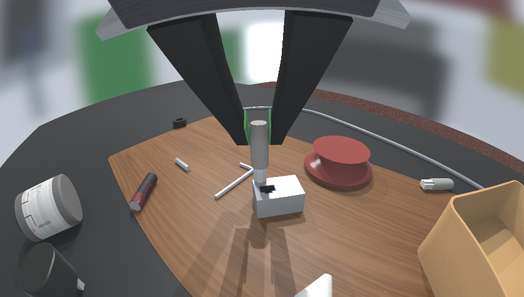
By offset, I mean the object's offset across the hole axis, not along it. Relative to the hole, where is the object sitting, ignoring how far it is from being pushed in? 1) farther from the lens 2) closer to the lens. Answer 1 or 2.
1
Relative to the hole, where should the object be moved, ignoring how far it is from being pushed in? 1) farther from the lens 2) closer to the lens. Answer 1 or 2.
2
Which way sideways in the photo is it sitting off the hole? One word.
left
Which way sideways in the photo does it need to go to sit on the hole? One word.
right
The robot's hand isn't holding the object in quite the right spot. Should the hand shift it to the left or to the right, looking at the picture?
It should shift it to the right.
